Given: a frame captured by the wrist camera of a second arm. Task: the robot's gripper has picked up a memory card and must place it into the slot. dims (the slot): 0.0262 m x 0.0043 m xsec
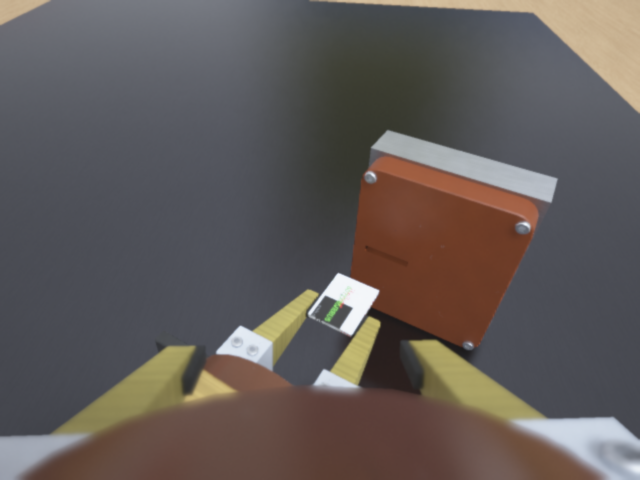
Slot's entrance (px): [386, 256]
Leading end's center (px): [358, 282]
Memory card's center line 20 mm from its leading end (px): [340, 308]
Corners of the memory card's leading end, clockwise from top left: [338, 273], [379, 290], [378, 293], [338, 275]
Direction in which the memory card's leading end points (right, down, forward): [0.49, -0.57, 0.65]
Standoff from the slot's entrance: 28 mm
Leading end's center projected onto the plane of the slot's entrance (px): [379, 251]
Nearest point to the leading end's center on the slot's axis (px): [365, 288]
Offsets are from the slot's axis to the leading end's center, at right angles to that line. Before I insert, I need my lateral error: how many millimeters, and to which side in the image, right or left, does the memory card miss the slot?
5 mm, left
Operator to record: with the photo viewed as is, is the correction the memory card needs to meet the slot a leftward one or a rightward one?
Rightward
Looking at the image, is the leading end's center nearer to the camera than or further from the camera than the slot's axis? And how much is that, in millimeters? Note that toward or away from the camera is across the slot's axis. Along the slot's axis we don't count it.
1 mm nearer
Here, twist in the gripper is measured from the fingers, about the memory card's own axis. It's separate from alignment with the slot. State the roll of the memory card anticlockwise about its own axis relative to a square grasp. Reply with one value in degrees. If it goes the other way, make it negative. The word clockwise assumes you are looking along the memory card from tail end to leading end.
0
